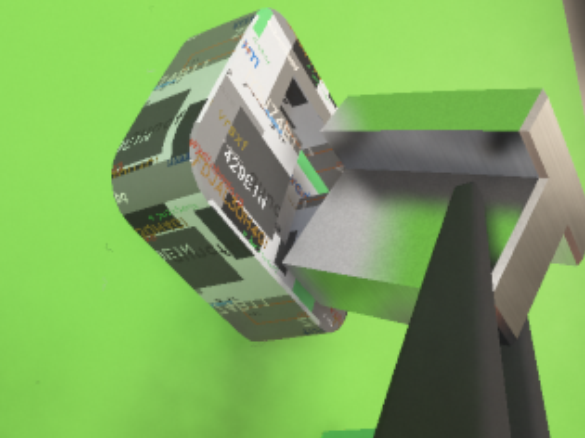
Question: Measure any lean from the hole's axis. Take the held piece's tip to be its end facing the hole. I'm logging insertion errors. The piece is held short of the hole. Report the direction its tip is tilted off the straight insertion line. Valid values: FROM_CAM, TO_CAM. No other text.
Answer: FROM_CAM
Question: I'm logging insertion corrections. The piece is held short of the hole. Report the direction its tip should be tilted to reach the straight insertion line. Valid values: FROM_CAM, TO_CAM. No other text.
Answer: TO_CAM
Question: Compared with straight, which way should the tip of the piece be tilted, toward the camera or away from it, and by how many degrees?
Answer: Toward the camera, 19°
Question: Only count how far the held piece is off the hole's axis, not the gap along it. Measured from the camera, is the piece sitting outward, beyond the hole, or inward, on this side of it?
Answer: Inward
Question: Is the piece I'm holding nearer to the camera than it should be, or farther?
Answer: It's nearer than it should be.
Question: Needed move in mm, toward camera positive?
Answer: -4.6 mm
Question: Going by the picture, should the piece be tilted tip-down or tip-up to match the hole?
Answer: tip-down
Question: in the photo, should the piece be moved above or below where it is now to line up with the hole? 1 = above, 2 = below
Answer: 1
